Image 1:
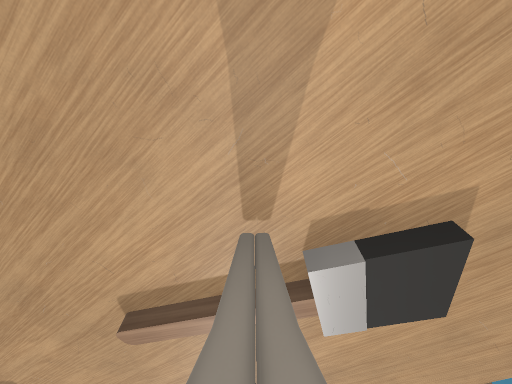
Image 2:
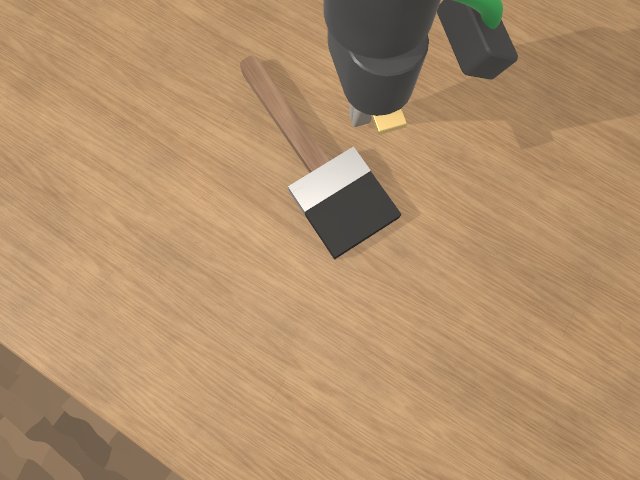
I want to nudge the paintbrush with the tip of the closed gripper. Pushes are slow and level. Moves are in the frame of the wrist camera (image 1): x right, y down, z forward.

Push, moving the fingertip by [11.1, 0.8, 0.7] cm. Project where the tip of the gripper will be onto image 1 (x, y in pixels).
[485, 258]

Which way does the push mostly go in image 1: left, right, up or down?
right

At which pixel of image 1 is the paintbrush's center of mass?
[315, 297]

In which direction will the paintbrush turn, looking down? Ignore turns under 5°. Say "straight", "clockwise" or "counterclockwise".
clockwise
